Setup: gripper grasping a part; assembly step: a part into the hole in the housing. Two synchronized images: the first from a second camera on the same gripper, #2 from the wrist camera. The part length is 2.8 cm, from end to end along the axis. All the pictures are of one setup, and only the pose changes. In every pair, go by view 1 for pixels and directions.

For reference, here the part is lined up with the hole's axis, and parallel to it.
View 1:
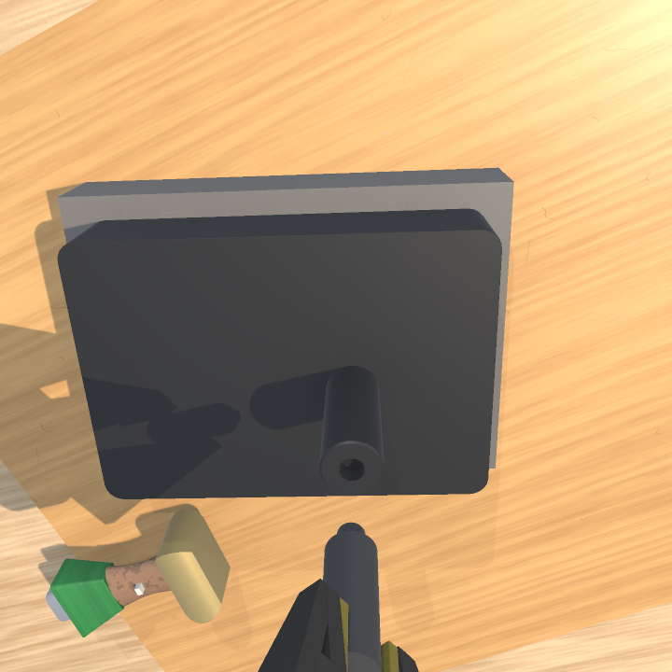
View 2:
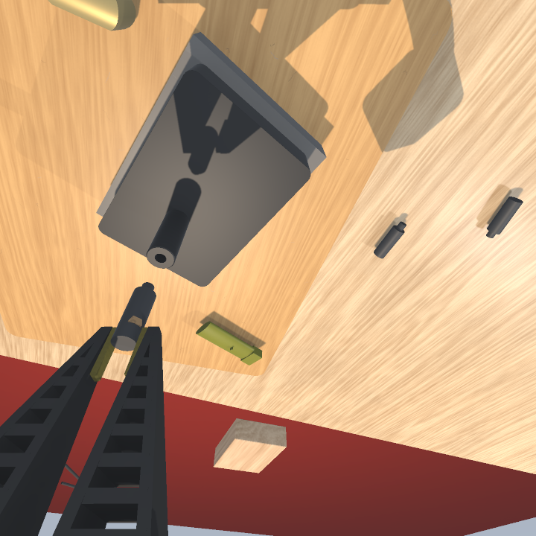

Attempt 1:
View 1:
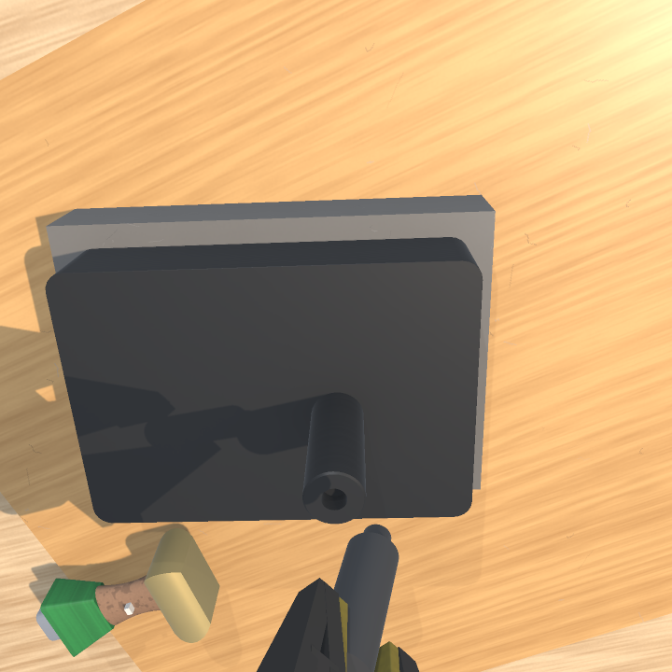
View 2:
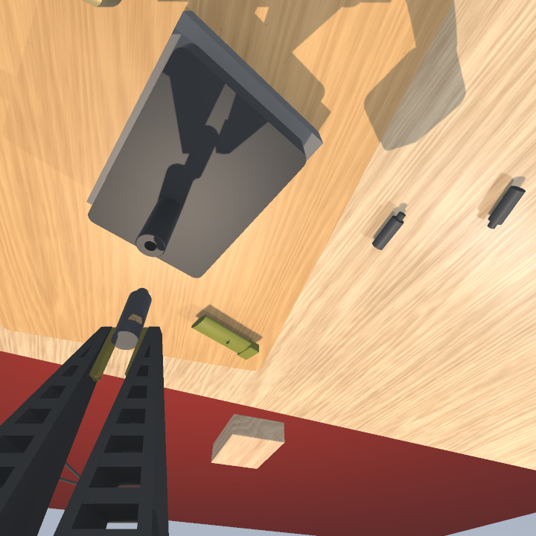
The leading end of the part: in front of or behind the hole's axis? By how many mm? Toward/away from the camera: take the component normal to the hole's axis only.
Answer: 6.4 mm in front
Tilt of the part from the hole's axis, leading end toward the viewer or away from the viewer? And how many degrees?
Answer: 0°
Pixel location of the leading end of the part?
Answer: [377, 535]
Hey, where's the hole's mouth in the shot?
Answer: [334, 499]
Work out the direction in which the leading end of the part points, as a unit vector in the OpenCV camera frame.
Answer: [0.23, -0.39, 0.89]
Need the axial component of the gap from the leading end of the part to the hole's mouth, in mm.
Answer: 18.5

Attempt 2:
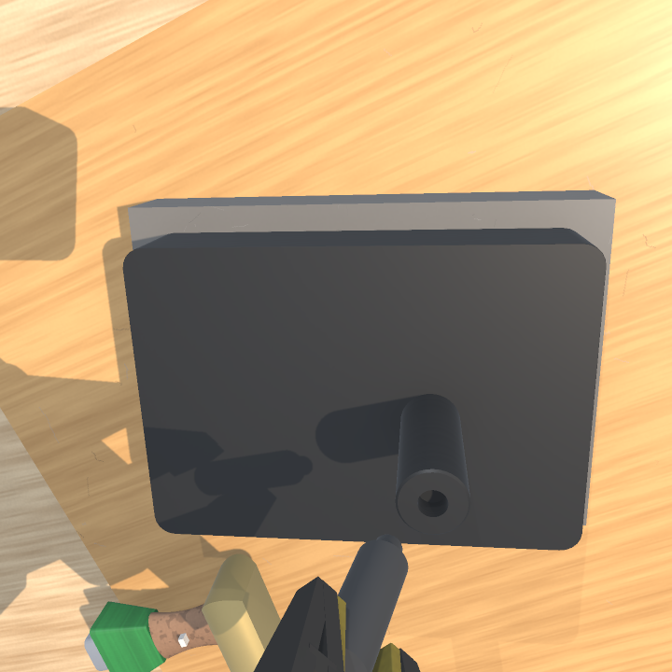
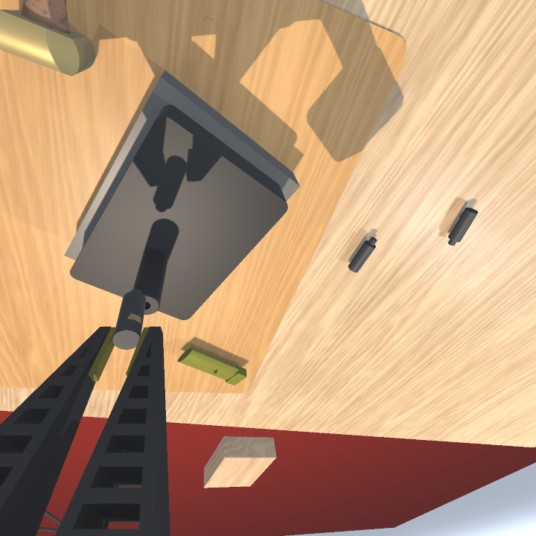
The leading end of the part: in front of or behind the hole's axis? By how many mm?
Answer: 7.0 mm behind
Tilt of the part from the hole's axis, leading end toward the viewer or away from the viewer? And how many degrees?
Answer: 1° toward
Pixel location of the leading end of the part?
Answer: [389, 546]
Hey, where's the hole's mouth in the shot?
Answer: [432, 503]
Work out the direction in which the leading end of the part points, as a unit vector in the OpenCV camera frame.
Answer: [0.31, -0.31, 0.90]
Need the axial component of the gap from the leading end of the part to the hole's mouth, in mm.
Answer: 2.8

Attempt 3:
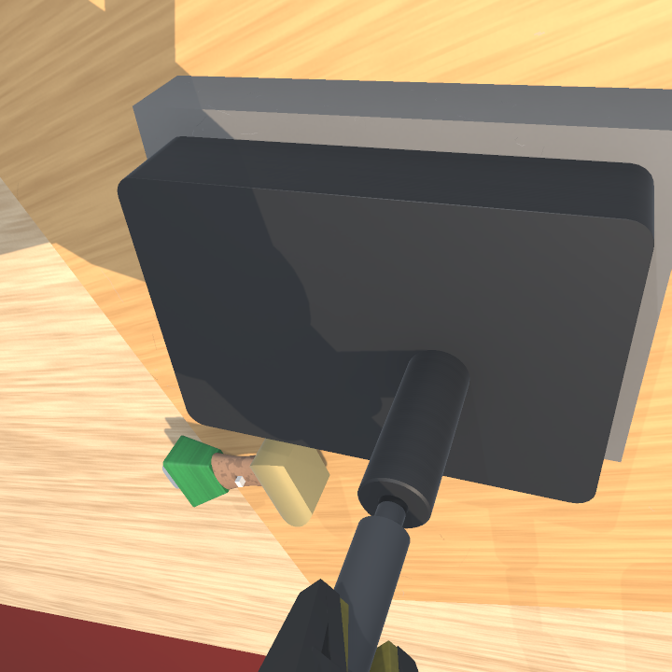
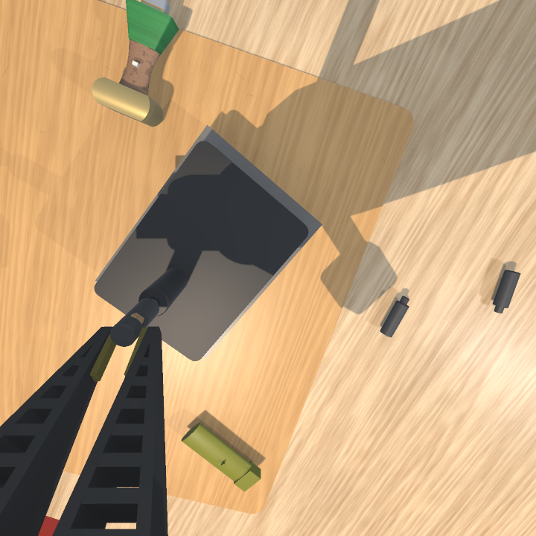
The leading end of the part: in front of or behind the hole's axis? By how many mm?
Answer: 0.1 mm in front
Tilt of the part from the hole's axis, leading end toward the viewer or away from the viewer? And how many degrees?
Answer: 0°
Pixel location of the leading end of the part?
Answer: [391, 510]
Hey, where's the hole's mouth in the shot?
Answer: [393, 505]
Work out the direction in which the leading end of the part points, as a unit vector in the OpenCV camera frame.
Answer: [0.33, -0.61, 0.72]
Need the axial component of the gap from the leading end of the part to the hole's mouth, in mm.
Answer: 1.1
